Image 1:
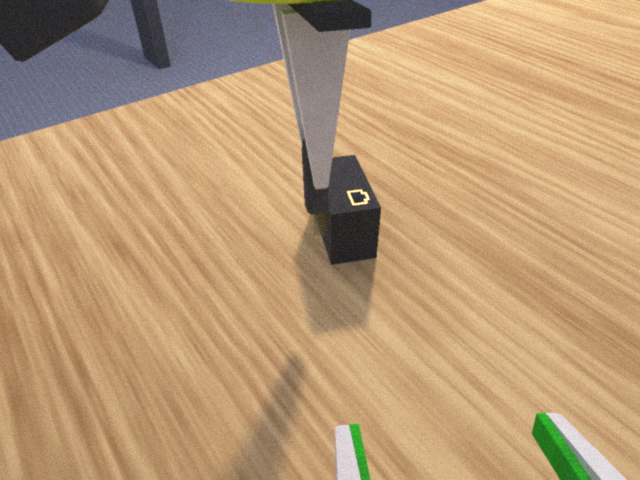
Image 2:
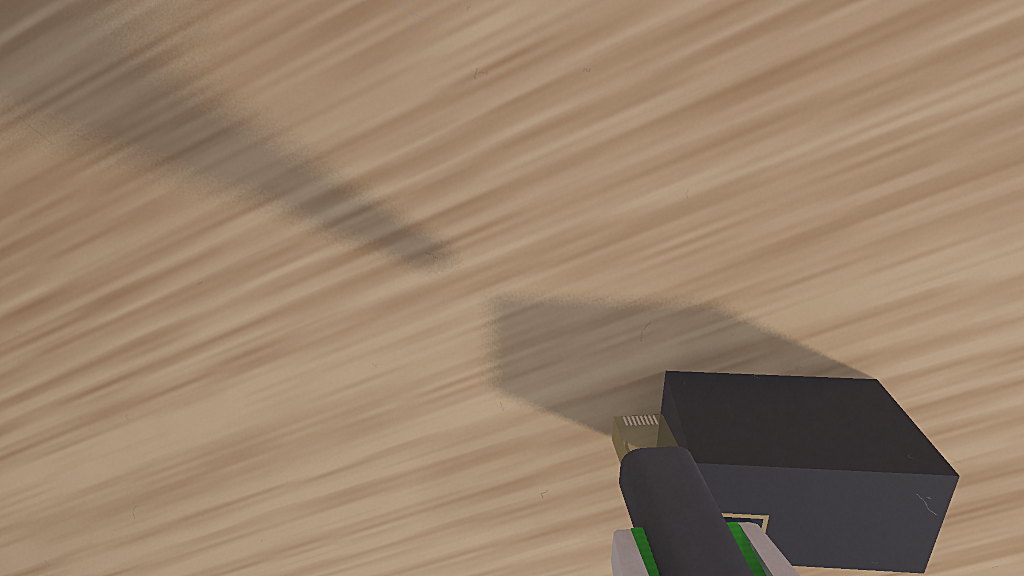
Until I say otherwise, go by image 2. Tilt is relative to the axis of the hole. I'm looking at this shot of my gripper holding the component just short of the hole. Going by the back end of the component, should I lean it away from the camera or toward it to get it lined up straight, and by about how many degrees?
Toward the camera, 3°

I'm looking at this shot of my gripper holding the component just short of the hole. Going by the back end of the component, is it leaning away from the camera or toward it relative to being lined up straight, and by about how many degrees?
Away from the camera, 3°

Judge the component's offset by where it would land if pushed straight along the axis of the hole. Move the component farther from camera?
Yes

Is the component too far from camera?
No

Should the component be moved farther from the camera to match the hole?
Yes

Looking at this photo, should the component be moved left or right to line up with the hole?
It should be moved right.

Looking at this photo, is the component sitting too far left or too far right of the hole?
It's sitting too far left.

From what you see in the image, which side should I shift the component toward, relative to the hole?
The right

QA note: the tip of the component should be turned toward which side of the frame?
Right

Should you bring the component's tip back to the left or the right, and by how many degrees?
The right, 8°

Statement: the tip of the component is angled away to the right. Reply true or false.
false
